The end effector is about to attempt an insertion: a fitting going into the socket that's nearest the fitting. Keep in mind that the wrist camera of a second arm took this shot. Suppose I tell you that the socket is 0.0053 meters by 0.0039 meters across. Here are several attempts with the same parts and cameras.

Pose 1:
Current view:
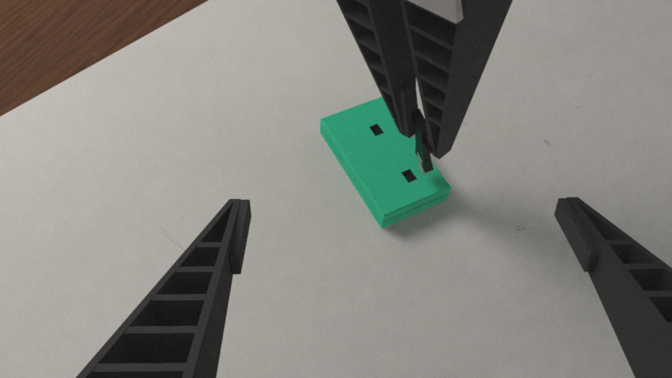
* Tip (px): (425, 169)

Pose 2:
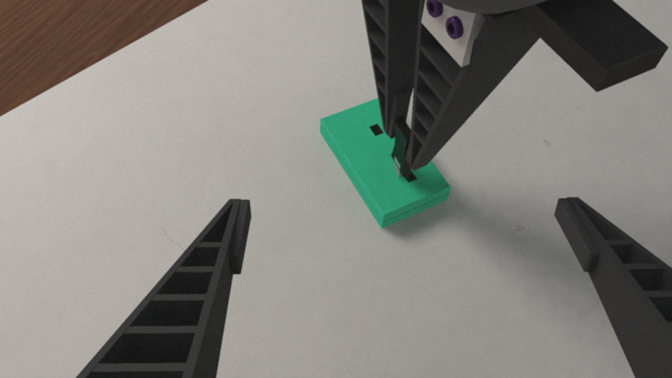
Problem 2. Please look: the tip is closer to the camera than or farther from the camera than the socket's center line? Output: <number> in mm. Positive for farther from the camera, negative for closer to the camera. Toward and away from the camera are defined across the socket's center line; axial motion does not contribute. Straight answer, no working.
1
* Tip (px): (400, 172)

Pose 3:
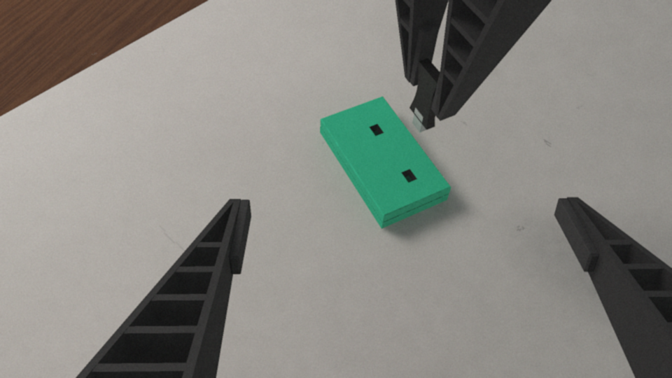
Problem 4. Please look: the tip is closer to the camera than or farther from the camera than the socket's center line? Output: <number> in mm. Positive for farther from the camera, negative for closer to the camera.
0
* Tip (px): (420, 126)

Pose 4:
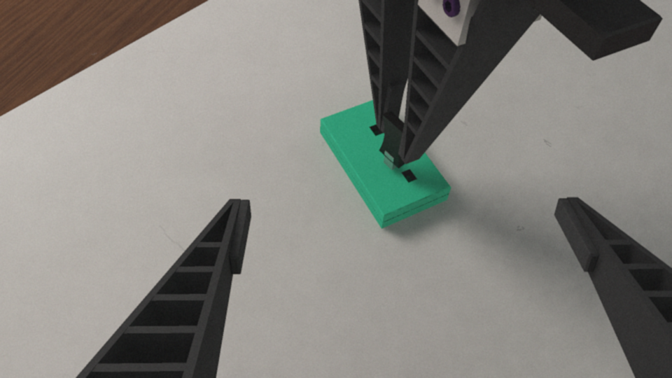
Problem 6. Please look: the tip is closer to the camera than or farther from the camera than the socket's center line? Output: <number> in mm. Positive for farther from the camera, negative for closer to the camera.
3
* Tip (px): (390, 164)

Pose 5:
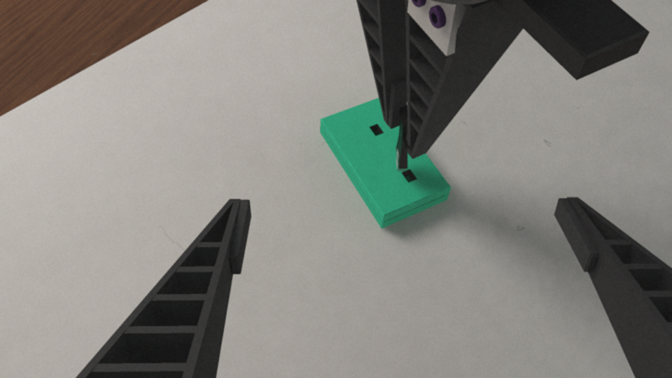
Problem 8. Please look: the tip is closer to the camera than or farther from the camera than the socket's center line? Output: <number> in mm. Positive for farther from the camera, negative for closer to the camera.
1
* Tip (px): (400, 166)
